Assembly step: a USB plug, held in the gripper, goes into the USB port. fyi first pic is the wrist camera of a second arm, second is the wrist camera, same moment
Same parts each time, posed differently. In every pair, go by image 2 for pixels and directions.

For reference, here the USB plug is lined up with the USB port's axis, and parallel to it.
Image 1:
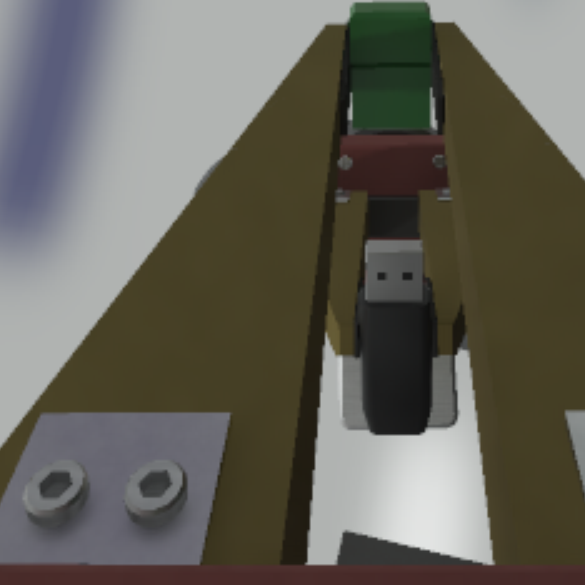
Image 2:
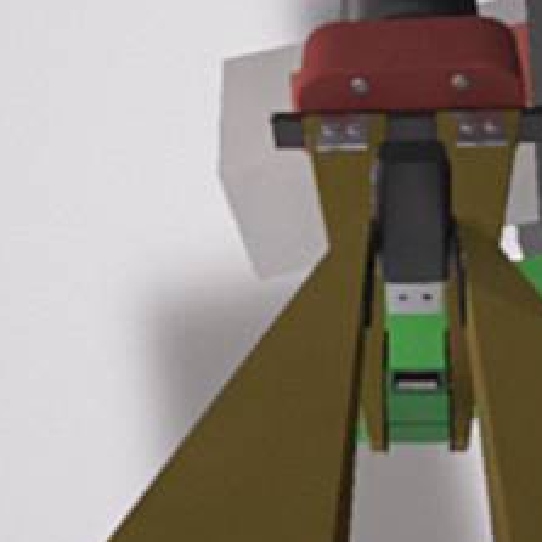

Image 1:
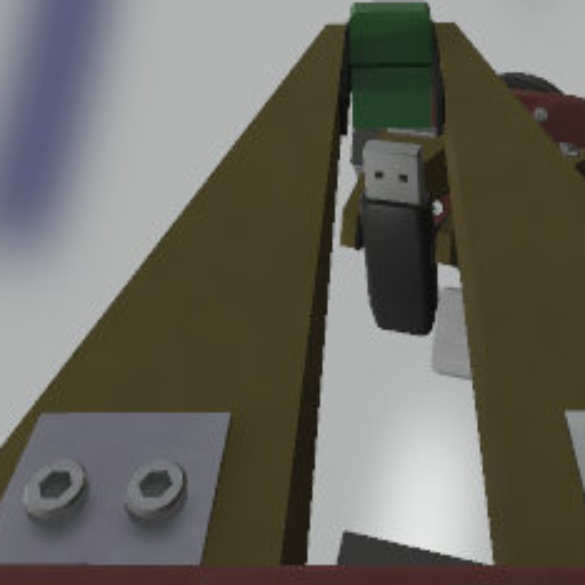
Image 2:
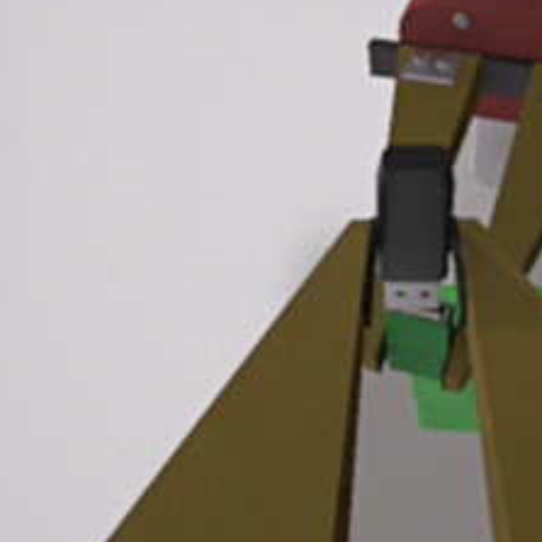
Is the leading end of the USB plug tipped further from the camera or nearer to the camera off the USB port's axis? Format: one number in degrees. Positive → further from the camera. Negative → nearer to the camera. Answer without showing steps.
+4
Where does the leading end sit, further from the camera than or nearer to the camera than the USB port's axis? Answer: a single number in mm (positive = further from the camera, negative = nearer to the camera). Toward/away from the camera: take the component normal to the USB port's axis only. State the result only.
-6.0
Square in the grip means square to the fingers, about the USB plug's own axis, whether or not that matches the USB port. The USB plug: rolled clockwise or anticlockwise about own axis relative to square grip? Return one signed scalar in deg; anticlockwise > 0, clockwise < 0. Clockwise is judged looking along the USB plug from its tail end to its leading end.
0
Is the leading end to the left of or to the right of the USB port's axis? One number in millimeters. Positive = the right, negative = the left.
-1.9
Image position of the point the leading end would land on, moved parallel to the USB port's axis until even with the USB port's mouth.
(412, 327)
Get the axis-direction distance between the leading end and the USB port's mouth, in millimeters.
9.4

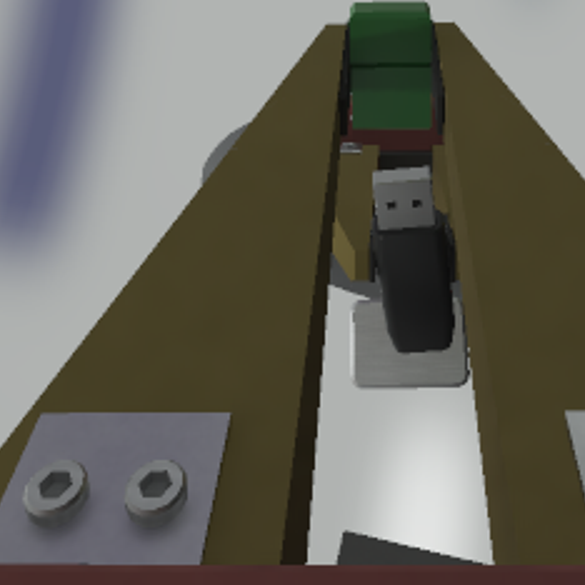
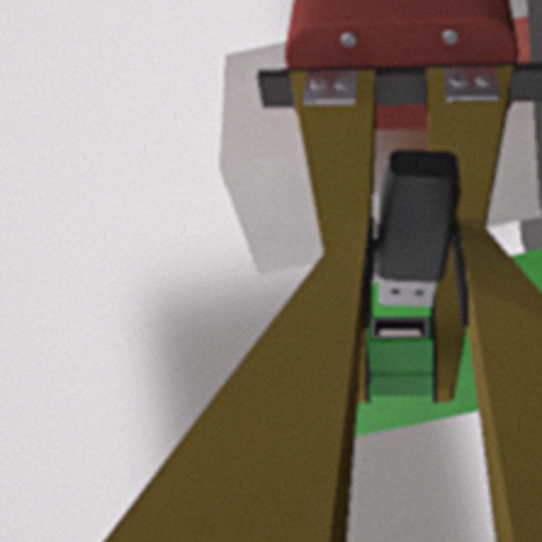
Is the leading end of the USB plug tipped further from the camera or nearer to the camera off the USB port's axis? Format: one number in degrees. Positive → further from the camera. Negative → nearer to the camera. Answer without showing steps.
+7
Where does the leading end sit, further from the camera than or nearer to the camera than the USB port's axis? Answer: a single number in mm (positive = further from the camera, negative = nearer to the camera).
-1.8
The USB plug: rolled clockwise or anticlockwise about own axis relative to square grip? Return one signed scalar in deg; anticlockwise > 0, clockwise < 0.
0
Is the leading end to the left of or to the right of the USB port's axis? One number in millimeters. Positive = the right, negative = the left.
+1.6
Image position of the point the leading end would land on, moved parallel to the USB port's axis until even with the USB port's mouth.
(406, 333)
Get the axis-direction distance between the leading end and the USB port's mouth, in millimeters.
13.2
